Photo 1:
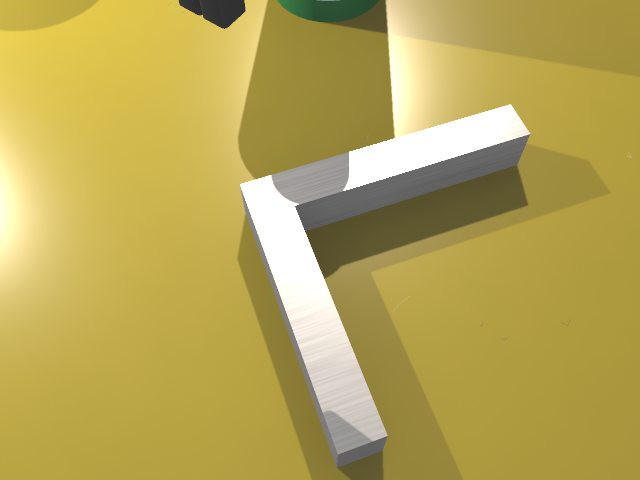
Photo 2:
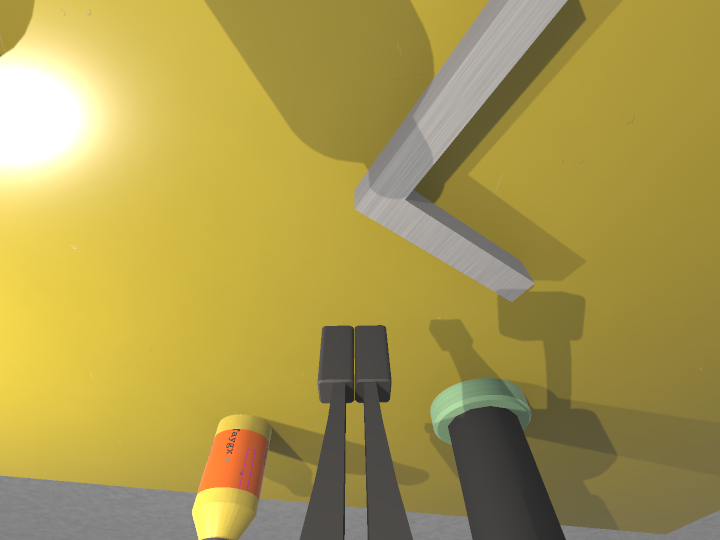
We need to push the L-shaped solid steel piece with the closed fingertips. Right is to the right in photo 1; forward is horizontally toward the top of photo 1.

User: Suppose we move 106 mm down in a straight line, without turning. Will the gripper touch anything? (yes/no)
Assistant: yes
